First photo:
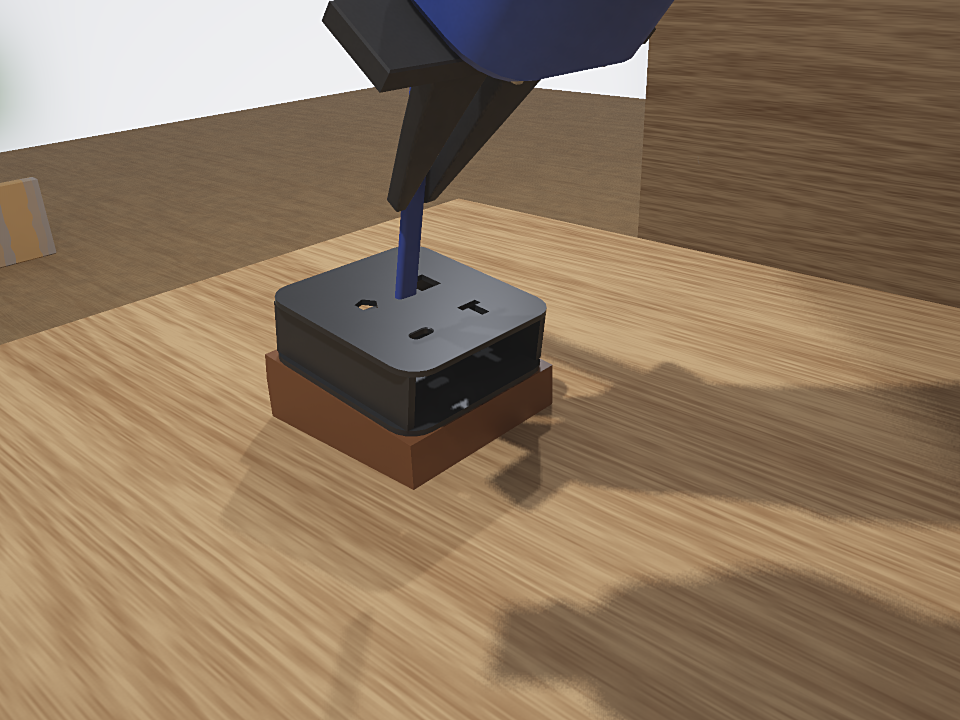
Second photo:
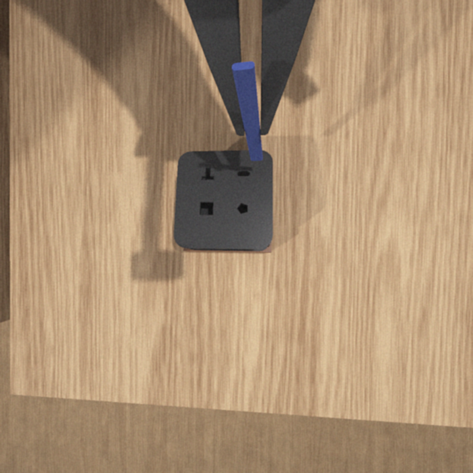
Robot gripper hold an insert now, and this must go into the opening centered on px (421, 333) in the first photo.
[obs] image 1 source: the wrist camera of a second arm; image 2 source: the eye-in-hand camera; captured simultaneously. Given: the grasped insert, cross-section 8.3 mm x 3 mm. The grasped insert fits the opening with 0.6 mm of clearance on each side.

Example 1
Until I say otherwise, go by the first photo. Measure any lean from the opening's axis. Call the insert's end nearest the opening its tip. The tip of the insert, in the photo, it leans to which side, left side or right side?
left
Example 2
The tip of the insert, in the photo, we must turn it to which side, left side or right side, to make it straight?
right
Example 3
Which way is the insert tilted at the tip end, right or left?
Left
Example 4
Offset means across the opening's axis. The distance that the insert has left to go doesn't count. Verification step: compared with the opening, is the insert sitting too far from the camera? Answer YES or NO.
NO
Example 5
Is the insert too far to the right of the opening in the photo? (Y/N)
N
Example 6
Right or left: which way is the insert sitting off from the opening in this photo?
left
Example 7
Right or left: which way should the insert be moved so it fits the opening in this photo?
right
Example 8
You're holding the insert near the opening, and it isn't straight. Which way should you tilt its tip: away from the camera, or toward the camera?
away
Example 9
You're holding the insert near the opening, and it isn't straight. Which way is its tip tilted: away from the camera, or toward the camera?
toward
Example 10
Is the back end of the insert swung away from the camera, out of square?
Yes
